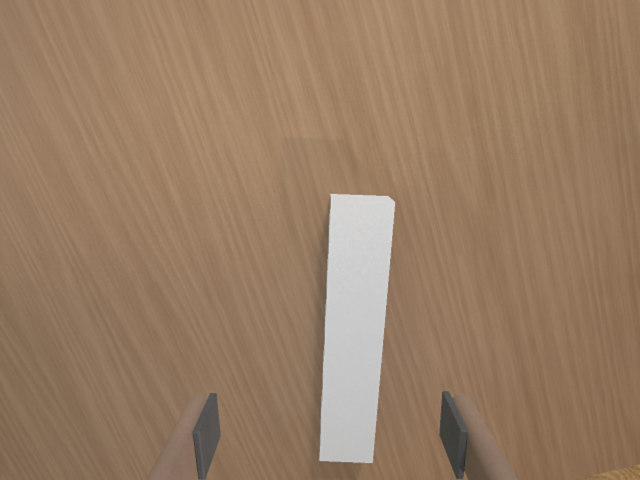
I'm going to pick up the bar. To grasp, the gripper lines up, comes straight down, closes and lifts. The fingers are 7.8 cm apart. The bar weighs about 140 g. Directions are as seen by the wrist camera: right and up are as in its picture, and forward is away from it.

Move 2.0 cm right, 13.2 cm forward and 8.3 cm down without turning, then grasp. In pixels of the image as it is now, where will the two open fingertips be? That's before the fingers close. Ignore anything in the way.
(297, 447) and (409, 447)

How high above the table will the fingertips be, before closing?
1.3 cm

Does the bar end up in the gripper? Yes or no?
Yes

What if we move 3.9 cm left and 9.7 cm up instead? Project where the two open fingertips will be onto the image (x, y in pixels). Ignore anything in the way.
(108, 141) and (328, 137)

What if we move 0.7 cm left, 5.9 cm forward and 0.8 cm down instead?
(236, 376) and (390, 375)

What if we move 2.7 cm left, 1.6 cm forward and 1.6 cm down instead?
(160, 436) and (357, 436)

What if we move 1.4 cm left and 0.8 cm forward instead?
(188, 404) and (397, 403)
